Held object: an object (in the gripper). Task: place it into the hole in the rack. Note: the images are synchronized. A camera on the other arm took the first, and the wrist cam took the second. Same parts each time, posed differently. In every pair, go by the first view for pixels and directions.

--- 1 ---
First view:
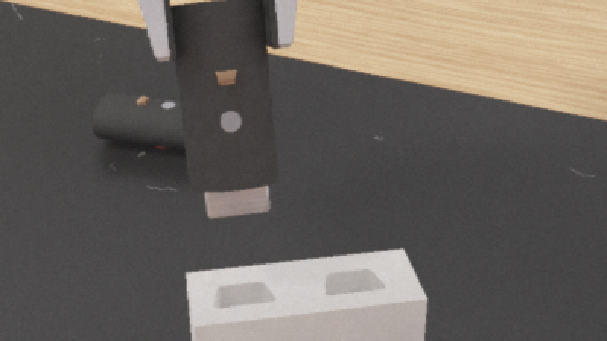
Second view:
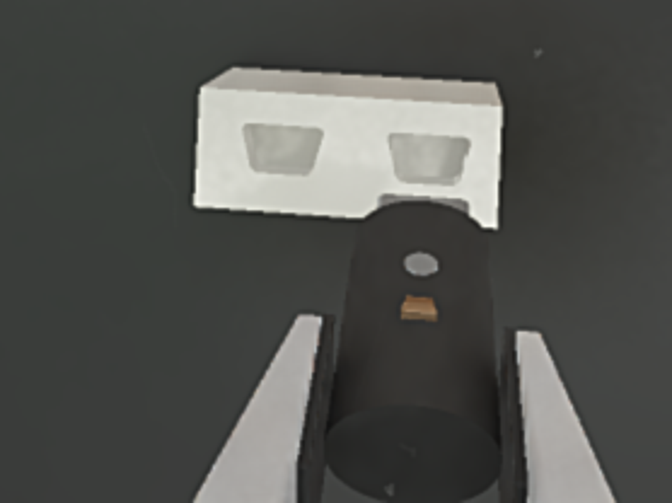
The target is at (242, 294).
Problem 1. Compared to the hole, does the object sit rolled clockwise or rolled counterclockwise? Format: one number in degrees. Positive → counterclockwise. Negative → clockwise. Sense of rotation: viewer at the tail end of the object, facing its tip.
-0.4

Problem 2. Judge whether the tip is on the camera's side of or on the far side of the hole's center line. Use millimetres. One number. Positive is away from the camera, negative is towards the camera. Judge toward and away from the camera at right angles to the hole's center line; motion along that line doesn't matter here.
5

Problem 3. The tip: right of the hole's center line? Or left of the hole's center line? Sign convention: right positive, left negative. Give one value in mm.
0

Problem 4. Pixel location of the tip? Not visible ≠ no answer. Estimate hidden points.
(237, 210)

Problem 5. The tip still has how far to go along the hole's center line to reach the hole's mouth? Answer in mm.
21 mm

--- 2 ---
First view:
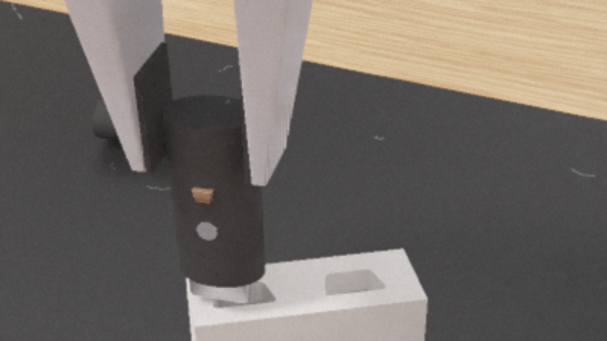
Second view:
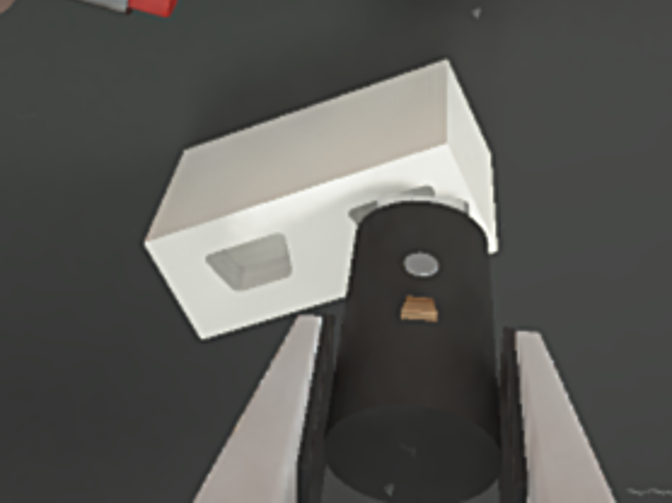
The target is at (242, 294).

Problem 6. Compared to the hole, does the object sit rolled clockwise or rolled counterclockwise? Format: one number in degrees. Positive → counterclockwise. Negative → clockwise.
-25.3

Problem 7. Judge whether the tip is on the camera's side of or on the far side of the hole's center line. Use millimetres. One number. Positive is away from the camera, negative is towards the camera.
-1

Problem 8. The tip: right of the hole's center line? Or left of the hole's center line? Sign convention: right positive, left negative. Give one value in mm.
-5

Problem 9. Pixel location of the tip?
(224, 288)

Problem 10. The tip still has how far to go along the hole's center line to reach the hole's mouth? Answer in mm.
3 mm

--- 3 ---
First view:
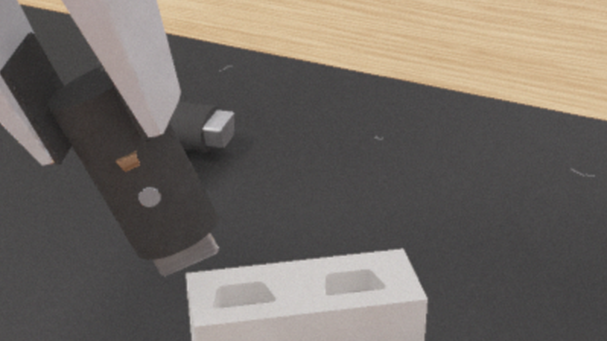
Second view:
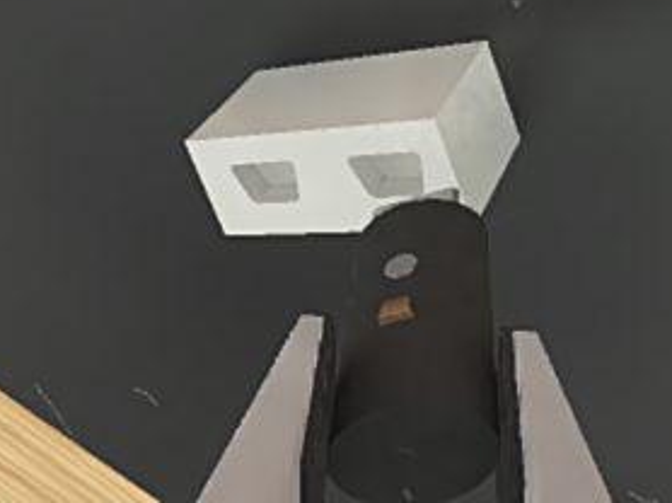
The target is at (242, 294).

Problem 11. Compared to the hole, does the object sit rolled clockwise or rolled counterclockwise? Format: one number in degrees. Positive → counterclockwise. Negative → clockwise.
0.4

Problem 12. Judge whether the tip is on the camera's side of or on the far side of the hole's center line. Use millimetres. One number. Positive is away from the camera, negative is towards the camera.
-1

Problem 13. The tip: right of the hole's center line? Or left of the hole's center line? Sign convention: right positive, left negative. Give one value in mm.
-12

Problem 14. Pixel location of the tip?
(189, 255)

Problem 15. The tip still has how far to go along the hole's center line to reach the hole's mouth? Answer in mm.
13 mm

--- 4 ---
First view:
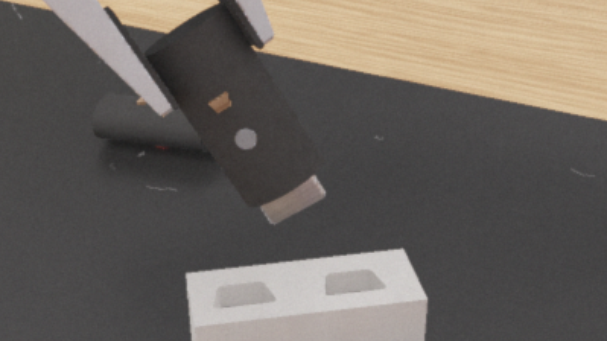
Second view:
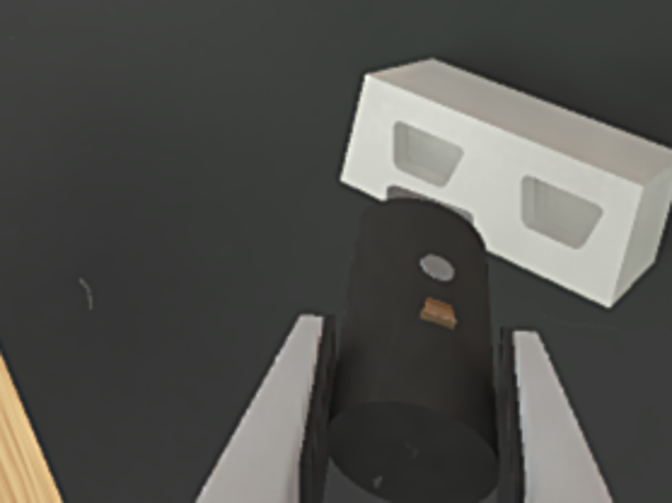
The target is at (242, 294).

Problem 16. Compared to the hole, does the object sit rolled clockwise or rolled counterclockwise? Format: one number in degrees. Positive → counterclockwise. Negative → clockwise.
-10.1

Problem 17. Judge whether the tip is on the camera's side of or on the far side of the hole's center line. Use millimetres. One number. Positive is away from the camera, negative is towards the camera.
3

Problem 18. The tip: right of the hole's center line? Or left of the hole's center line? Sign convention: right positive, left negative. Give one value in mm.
14

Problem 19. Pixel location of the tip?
(299, 203)

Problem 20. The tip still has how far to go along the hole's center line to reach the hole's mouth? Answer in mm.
24 mm
